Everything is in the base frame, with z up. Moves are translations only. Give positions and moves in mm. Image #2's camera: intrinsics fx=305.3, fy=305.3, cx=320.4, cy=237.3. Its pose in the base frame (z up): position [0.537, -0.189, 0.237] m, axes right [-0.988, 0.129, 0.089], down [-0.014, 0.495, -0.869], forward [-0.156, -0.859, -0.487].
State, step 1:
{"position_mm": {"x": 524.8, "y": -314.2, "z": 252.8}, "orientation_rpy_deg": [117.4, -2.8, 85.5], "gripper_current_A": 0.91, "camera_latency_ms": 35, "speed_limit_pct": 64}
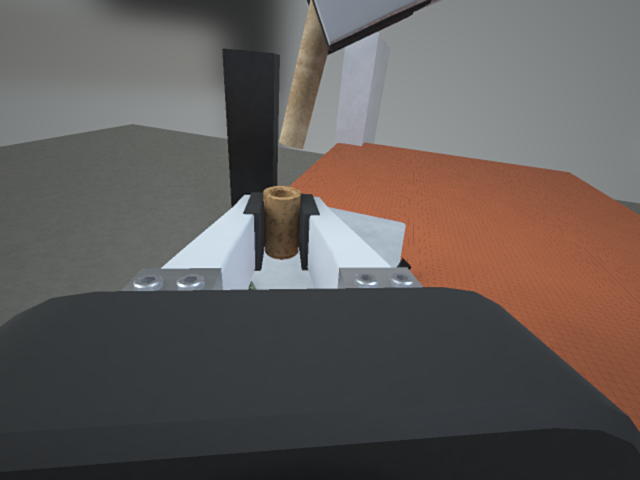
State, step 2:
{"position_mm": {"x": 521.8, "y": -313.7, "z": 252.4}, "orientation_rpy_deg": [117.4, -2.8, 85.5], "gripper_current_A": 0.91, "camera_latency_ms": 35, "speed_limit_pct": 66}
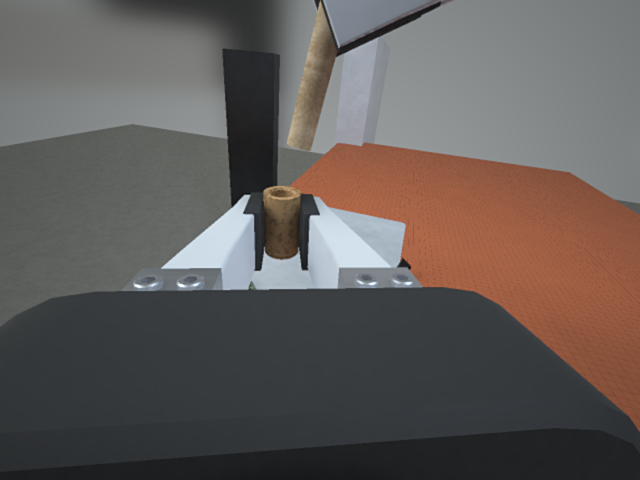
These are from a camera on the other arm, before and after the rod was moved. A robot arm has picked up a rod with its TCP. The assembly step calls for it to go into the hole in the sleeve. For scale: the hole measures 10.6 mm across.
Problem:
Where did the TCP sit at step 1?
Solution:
{"x": 524.8, "y": -314.2, "z": 252.8}
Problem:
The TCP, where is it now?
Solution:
{"x": 521.8, "y": -313.7, "z": 252.4}
